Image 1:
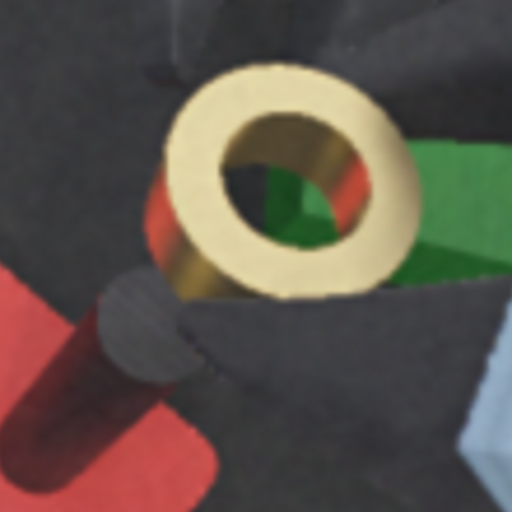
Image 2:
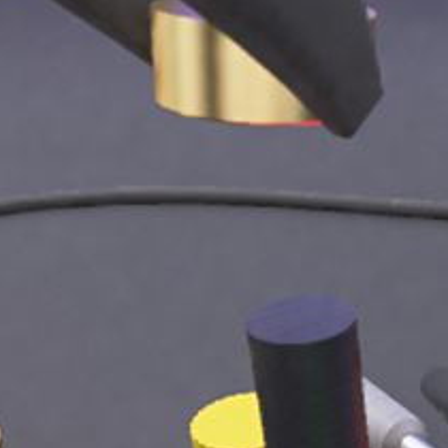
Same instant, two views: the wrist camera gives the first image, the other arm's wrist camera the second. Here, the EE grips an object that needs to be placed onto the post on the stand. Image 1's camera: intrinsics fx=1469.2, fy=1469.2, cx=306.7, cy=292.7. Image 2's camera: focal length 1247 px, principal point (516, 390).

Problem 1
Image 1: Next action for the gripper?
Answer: Swing the object's back end 7° right and 3° toward the bottom of the picture, pivoting on its bottom. Move the object 2 mm left. Then slide it straight on.
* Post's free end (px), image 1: (156, 324)
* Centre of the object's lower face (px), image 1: (268, 228)
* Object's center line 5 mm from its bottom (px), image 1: (283, 203)
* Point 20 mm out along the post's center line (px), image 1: (221, 255)
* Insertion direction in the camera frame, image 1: [-0.39, 0.34, 0.86]
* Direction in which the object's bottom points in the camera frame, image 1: [-0.28, 0.40, 0.87]
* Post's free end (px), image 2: (301, 318)
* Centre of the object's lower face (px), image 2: (266, 101)
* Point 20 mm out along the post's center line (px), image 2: (280, 153)
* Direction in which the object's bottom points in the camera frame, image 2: [-0.06, 0.91, 0.41]
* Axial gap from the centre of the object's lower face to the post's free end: 26 mm
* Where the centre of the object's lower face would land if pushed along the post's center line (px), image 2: (295, 327)
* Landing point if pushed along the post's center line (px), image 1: (176, 323)

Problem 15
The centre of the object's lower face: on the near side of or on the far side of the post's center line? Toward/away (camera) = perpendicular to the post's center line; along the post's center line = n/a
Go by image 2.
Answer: Near side

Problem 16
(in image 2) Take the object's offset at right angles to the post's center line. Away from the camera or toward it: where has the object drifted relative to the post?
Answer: Toward it

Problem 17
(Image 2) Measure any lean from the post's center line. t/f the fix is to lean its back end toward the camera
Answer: true

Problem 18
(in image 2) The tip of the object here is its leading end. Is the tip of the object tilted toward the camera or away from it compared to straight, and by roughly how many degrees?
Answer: Toward the camera, 4°
